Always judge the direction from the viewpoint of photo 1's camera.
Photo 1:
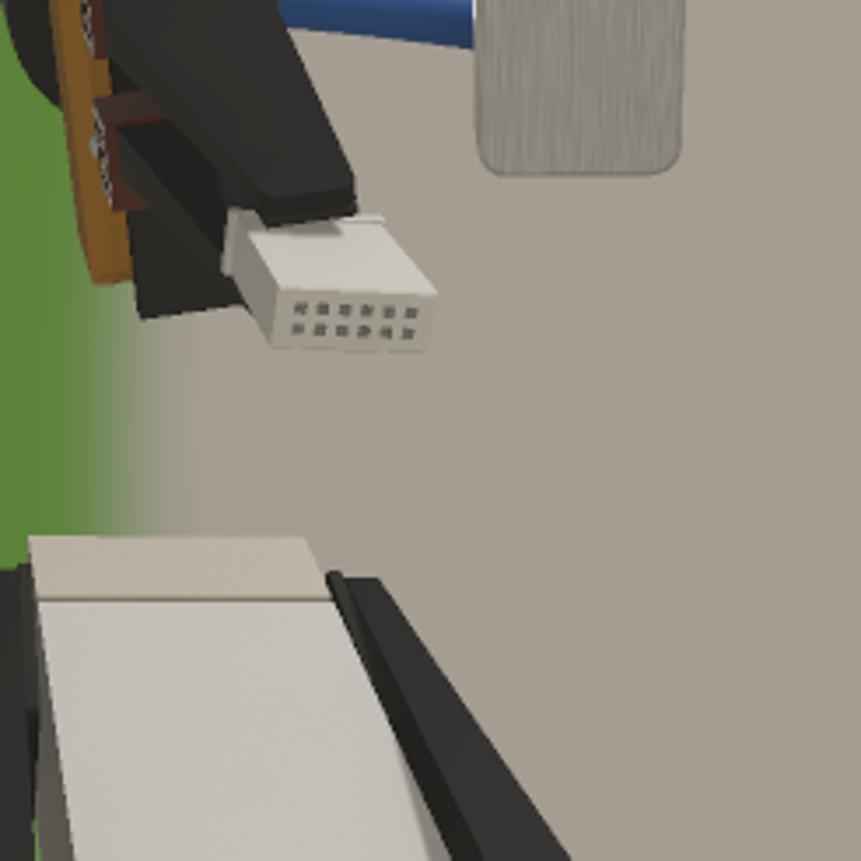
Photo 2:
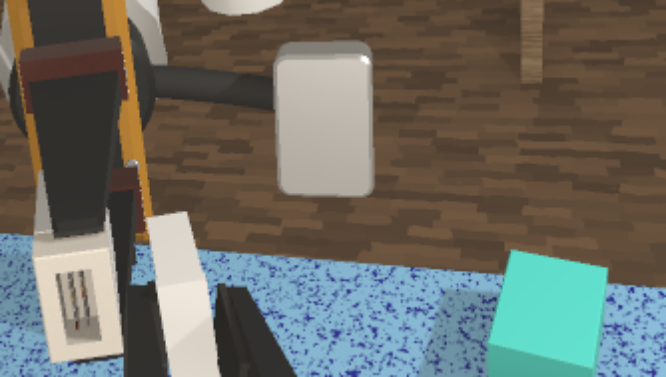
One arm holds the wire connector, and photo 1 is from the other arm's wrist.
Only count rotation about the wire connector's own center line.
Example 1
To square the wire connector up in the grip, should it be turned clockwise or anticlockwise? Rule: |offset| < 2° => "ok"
anticlockwise
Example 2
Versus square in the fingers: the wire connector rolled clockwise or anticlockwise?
clockwise
